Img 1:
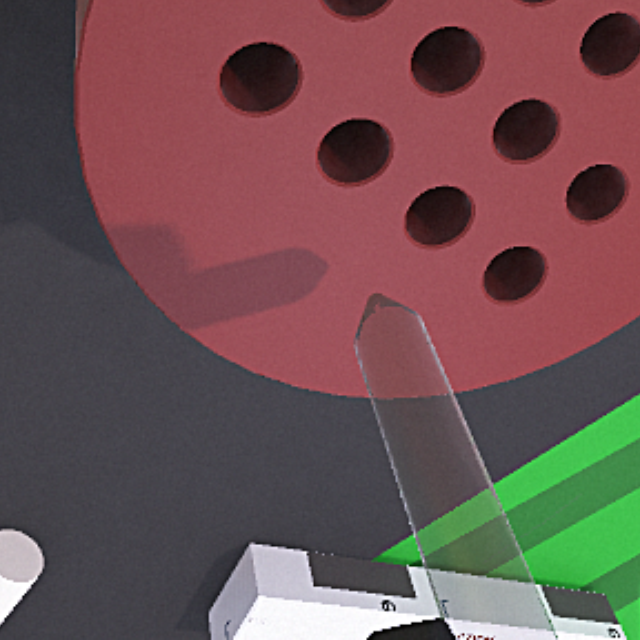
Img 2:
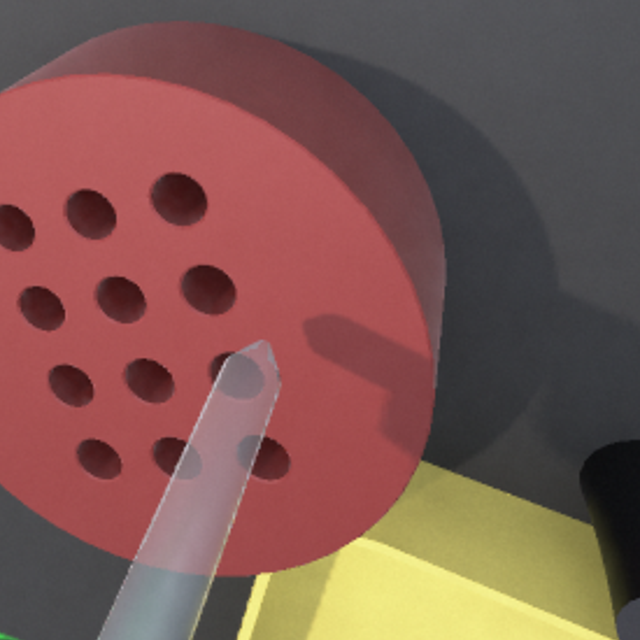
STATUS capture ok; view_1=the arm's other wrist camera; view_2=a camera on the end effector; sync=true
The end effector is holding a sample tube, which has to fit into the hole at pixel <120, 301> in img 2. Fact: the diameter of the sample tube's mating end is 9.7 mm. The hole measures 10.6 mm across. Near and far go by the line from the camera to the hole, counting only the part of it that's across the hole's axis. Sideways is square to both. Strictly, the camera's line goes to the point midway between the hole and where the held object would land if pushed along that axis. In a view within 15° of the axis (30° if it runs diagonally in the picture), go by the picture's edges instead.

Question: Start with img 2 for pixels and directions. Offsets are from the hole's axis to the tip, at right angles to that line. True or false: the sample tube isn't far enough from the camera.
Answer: True
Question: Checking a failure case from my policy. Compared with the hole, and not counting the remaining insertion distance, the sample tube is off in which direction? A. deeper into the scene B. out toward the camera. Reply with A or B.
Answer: B
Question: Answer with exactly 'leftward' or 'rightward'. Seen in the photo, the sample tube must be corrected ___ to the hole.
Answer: leftward
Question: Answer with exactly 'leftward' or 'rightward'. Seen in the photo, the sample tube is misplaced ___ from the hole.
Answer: rightward
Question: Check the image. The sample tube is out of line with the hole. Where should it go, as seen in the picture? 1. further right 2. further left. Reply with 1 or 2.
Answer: 2
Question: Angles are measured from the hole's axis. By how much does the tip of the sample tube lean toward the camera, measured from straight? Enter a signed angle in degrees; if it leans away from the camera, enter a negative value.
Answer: 3°
